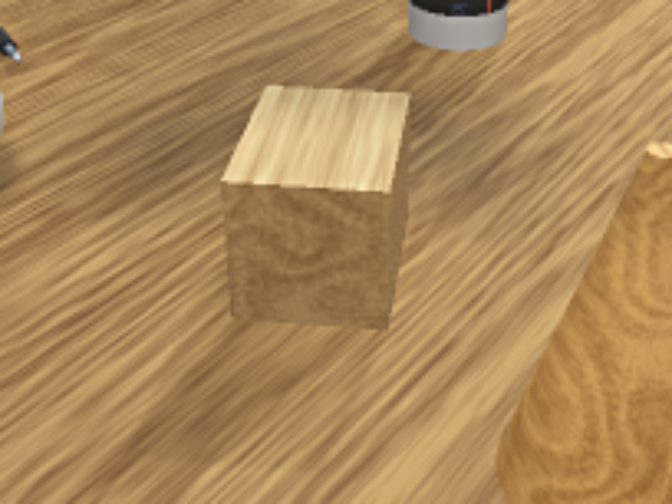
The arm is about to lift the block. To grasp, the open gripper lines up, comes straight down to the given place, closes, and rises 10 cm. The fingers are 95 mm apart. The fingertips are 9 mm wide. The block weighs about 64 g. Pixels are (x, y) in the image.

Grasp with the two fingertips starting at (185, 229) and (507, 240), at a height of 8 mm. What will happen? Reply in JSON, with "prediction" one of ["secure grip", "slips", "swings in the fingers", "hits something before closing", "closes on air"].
{"prediction": "secure grip"}
